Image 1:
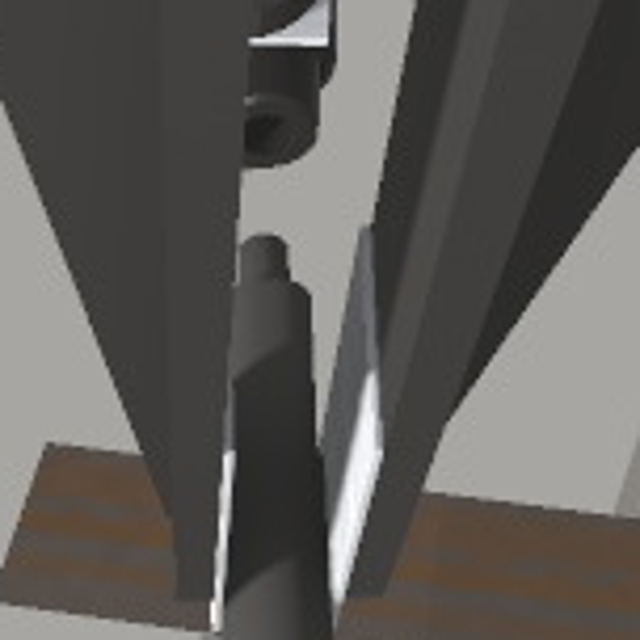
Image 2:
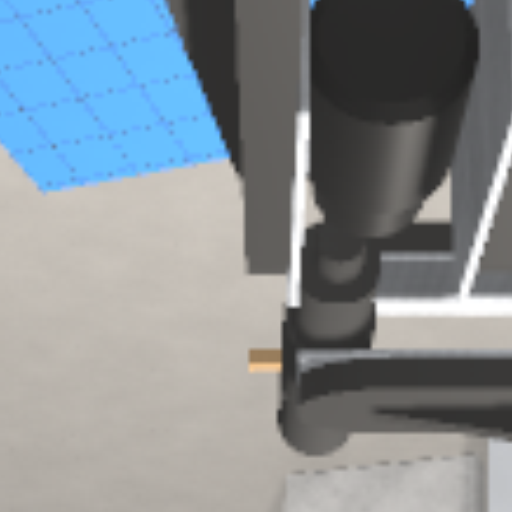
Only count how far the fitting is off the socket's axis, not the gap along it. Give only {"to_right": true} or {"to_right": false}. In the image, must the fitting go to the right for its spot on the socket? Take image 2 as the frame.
{"to_right": true}
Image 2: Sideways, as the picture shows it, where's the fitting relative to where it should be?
Too far left
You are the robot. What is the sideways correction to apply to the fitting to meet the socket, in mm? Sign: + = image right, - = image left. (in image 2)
+2 mm
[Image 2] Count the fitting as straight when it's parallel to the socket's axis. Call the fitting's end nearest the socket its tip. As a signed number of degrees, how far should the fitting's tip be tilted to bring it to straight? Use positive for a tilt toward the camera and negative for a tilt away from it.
-3°
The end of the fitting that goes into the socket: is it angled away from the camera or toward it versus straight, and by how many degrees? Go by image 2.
Toward the camera, 3°
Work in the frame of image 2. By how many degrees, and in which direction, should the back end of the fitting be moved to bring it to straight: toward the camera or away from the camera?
3°, toward the camera
